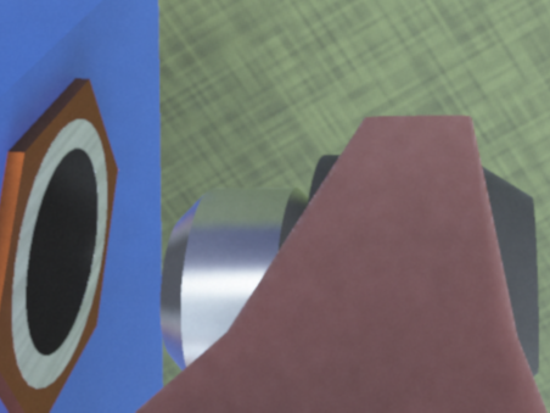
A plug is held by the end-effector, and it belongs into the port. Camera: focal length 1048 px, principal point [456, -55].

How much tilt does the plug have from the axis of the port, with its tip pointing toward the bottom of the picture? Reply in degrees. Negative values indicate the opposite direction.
4

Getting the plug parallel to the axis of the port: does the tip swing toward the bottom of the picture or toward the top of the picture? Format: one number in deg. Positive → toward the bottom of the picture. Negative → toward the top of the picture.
-4

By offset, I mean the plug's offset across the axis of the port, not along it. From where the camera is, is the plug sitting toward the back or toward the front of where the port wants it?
back

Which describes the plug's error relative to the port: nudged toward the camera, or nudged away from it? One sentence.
It's nudged away from the camera.

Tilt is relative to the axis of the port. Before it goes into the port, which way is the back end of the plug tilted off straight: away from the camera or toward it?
The back end is tilted 4° toward the camera.

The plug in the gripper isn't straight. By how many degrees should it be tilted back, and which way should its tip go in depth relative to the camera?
4°, tip toward the camera

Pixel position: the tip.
[180, 286]

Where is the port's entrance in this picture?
[64, 249]

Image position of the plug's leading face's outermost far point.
[198, 286]

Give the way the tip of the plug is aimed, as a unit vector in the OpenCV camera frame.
[-1.00, 0.02, 0.03]

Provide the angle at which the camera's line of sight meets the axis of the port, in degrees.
72

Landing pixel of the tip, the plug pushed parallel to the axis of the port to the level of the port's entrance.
[73, 280]
